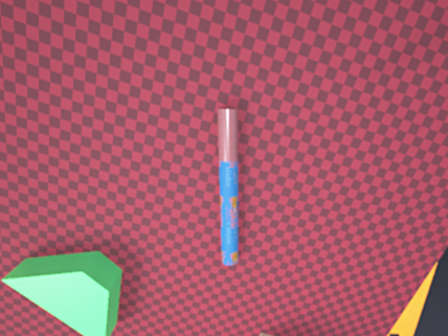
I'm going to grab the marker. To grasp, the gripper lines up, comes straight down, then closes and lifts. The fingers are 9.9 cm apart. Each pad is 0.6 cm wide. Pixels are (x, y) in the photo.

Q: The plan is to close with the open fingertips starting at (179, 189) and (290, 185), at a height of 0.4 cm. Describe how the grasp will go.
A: It's held firmly, and lifts cleanly.
